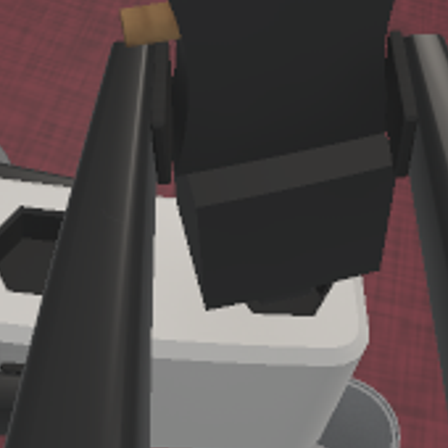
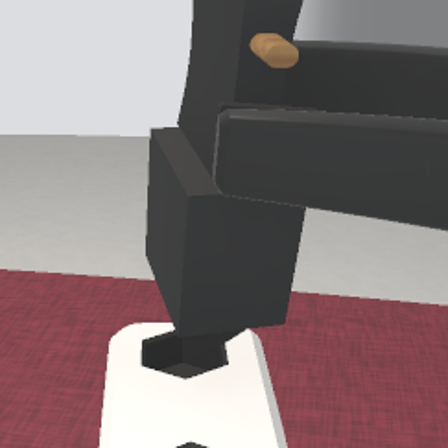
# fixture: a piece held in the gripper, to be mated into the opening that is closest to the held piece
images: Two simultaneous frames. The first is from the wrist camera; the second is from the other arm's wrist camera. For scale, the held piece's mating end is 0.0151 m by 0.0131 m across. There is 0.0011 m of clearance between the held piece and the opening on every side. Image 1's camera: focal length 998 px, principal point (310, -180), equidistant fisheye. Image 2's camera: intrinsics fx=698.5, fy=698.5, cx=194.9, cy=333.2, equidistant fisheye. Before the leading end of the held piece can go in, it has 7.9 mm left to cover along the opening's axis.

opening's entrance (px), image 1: (280, 271)
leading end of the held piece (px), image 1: (275, 266)
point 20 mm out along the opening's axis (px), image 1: (304, 198)
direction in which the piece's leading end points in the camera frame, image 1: [-0.04, 0.83, 0.55]
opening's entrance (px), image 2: (184, 351)
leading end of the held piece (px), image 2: (207, 322)
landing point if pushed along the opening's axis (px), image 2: (206, 358)
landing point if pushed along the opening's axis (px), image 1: (266, 293)
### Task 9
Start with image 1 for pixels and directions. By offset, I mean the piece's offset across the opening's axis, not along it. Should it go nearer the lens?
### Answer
No
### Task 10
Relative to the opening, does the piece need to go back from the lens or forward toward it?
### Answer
Back from the lens, 4.9 mm.
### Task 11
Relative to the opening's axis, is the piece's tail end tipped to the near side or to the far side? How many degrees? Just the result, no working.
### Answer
near side, 5°
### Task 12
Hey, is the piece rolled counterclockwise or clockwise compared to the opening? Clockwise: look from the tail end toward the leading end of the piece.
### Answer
counterclockwise
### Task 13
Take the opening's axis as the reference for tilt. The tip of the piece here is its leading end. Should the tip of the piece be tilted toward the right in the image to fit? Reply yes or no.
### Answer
no
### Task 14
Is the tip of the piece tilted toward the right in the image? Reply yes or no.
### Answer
yes
